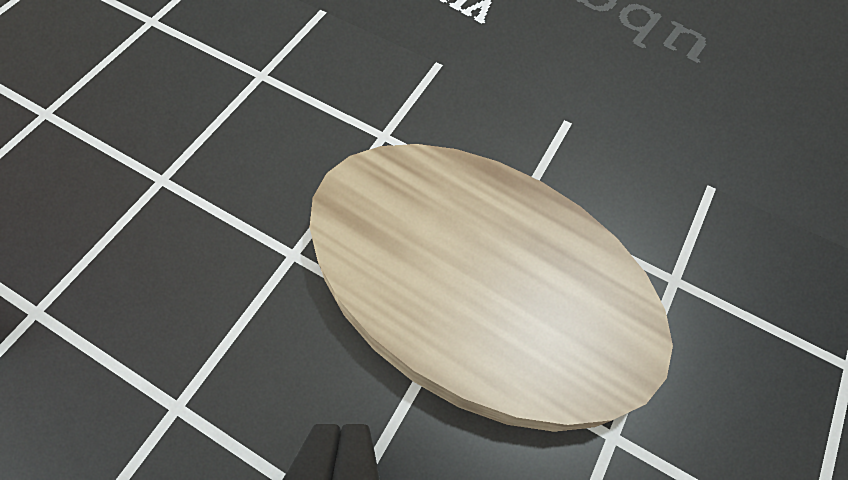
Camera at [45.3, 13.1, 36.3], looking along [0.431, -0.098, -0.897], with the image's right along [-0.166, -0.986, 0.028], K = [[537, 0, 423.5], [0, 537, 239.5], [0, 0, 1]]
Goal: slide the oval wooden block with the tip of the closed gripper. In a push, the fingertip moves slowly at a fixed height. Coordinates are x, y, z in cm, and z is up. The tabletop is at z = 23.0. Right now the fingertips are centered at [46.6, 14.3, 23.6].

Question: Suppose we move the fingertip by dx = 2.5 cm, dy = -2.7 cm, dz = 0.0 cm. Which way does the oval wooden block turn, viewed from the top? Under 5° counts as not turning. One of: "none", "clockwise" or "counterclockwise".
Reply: none

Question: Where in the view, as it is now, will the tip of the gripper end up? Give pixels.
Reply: [441, 325]

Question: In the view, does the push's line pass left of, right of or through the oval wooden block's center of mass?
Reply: Through it
